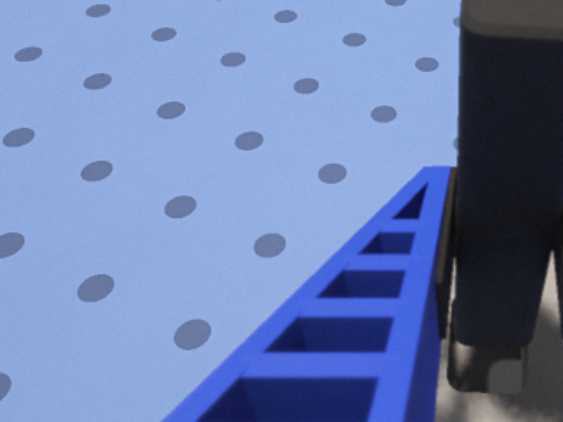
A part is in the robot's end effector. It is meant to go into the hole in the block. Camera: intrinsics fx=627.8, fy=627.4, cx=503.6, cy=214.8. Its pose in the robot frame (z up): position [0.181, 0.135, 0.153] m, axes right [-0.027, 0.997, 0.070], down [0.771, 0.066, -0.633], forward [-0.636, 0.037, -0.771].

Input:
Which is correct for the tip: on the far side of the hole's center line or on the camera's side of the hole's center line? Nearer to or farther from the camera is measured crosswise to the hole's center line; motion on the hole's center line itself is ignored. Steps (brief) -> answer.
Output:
Tip at (494, 299), hole at (488, 339)
Gap along the axis ≈ 10.4 mm
Pushed straight in, it lands at (491, 323)
Its miss has a component of 16.8 px away from the camera
Scale that way ≈ 3.92 px/mm
Offset = 16.8 / 3.92 = 4.3 mm
Final answer: Far side
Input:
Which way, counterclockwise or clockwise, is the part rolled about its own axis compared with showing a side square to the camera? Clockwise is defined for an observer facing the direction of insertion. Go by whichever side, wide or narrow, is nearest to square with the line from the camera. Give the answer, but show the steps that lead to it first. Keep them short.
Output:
Across its tip, its midline runs from (460, 298) to (527, 300)
Square to the camera, that would run from (460, 295) to (527, 303)
So it's rolled about 5° counterclockwise
Final answer: Counterclockwise
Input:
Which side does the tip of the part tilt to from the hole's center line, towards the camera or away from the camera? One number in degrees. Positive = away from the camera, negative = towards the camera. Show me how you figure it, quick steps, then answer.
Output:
If it were straight, the part would be seen about 32° from end-on
It's seen about 32° from end-on
Its tail end leans 32 - 32 = 0°
Final answer: 0
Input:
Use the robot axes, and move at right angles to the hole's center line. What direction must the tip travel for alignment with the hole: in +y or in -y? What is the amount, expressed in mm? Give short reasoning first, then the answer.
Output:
Move right ≈ -0.3 mm, along [0.05, 1.00, 0.00]
Move away from the camera ≈ -4.3 mm, along [-1.00, 0.05, 0.00]
y: -0.3 × 1.0 + -4.3 × 0.05 = -0.5 mm
Final answer: -y, 0.5 mm
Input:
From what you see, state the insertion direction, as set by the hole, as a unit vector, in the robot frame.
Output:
[0.00, 0.00, -1.00]
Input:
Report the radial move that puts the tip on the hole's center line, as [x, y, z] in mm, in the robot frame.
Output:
[4.3, -0.5, 0.0]
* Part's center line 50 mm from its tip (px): (512, 128)
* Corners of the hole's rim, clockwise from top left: (451, 291), (526, 293), (528, 394), (445, 391)
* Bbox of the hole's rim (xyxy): [445, 291, 528, 394]
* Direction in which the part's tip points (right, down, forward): [-0.07, 0.63, 0.77]
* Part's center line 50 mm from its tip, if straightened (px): (512, 128)
